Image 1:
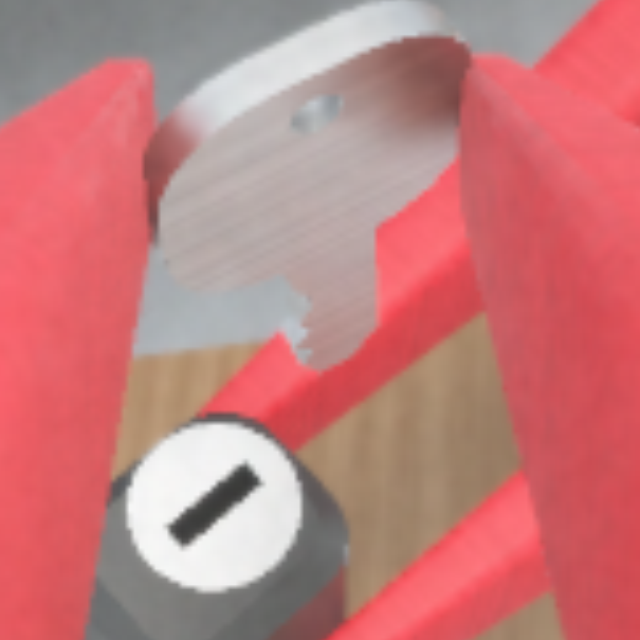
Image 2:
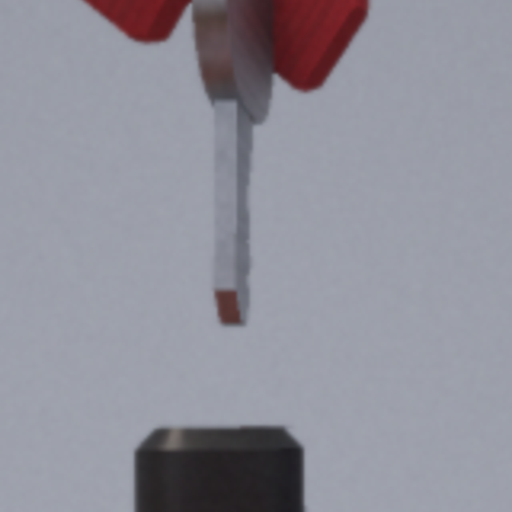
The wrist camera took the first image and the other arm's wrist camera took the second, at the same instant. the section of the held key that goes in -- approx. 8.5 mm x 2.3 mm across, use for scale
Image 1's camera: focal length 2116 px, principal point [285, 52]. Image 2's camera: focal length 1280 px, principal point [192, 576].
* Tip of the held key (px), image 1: [327, 354]
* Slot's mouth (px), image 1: [214, 505]
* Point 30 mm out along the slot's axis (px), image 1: [195, 350]
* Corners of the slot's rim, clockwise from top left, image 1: [163, 527], [244, 460], [264, 482], [184, 550]
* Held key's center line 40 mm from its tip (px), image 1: [304, 99]
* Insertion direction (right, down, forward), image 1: [0.02, 0.55, 0.84]
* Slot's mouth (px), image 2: [229, 427]
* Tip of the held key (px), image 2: [233, 325]
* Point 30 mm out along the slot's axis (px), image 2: [227, 155]
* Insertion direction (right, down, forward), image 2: [0.01, 0.99, 0.11]
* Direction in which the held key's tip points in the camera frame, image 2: [-0.01, 1.00, 0.07]
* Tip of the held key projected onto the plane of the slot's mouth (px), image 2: [234, 426]
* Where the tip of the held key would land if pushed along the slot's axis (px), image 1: [328, 406]
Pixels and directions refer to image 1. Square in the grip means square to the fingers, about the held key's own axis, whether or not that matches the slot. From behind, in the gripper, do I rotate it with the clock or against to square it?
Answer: with
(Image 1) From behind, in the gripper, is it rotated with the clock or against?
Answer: against
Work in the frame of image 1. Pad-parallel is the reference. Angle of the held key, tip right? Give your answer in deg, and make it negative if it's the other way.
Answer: 3
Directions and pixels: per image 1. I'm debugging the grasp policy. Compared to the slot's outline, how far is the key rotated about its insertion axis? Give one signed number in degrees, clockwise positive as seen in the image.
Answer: 13°
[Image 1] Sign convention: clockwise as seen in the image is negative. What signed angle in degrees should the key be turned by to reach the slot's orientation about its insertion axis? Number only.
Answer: 13
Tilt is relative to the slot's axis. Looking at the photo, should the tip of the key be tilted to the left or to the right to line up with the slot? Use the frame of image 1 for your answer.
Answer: To the left.
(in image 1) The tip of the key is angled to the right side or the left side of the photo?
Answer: It is angled to the right side.
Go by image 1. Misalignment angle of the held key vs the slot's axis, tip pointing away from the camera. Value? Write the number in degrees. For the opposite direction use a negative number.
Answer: 0
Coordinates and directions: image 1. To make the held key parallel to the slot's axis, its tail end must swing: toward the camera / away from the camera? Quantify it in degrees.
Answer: 0 degrees
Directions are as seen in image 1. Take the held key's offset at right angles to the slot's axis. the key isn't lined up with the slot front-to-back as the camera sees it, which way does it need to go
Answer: forward, toward the camera
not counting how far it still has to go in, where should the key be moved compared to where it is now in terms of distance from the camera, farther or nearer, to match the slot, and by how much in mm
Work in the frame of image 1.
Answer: nearer, 8 mm
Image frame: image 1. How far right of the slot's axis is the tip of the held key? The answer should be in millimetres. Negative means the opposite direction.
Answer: 10
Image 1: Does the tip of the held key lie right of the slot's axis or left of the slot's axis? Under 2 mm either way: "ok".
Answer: Right
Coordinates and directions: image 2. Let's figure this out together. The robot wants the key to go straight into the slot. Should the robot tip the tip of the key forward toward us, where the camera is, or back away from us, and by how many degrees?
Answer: Back away from us, 2 degrees.
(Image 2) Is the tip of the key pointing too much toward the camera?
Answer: Yes
